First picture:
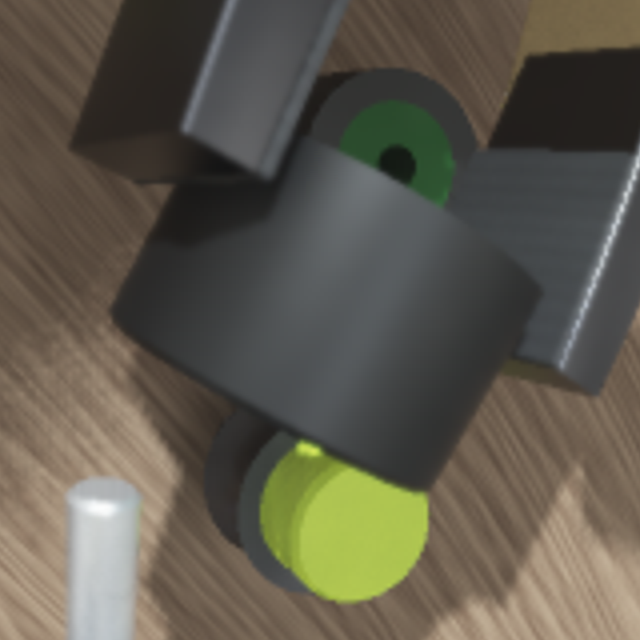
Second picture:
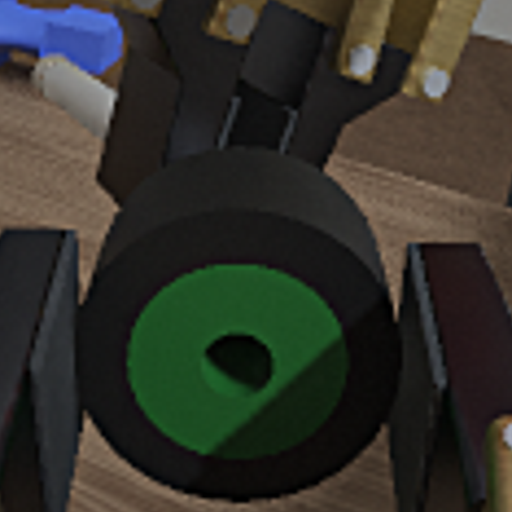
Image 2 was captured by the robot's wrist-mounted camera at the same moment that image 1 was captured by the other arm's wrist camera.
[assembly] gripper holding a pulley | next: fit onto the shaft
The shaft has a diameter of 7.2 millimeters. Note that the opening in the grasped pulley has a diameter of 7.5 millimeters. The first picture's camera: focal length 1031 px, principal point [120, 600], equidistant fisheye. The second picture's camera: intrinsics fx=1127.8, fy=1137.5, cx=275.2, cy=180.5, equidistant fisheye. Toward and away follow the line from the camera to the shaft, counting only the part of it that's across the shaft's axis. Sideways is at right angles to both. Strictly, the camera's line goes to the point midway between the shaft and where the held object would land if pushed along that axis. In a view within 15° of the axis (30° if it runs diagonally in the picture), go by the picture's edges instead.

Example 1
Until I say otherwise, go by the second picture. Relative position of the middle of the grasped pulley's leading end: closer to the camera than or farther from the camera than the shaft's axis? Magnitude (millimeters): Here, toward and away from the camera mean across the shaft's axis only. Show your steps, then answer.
The second picture: leading end at [240, 281], shaft at [310, 262]
The first picture: leading end at [268, 402], shaft at [104, 490]
Let g be the gap along the axis, d the offset away from the second picture's camera, and s the offset downward in the second picture
s ≈ 7.3 mm
In the second picture it looks -5.5 mm out along the axis: 0.6 g + 0.8 d - 0.03 s = -5.5
In the first picture it looks 8.7 mm out along the axis: 0.91 g + 0.16 d + 0.39 s = 8.7
Solving: g = 8.7 mm, d = -13.2 mm
Answer: Closer, 13.2 mm

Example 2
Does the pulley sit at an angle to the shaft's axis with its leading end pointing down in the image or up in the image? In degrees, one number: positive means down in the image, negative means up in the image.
-18

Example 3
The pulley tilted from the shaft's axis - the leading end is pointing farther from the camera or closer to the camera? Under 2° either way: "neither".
Farther
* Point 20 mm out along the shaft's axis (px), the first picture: [110, 283]
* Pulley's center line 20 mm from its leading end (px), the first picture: [371, 216]
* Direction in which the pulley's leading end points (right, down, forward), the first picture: [-0.45, 0.83, 0.32]
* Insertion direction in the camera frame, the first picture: [-0.03, 0.85, 0.52]
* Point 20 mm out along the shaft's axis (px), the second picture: [391, 321]
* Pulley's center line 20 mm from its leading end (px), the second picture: [237, 359]
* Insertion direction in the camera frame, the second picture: [-0.46, -0.29, 0.84]
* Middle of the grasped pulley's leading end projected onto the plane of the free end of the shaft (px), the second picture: [209, 255]
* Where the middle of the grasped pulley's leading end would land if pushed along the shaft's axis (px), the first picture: [260, 488]

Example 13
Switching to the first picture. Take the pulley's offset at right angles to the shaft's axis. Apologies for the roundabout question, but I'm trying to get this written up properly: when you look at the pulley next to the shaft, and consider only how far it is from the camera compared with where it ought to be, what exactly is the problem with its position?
It's too far from the camera

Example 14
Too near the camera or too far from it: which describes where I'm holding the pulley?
Too far from it.

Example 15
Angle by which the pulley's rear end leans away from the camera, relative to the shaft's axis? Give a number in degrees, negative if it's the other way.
12

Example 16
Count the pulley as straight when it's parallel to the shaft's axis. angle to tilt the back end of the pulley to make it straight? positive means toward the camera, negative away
+12°

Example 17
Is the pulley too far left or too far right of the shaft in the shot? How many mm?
Right, 14.9 mm

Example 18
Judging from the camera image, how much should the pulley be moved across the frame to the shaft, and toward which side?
14.9 mm toward the left
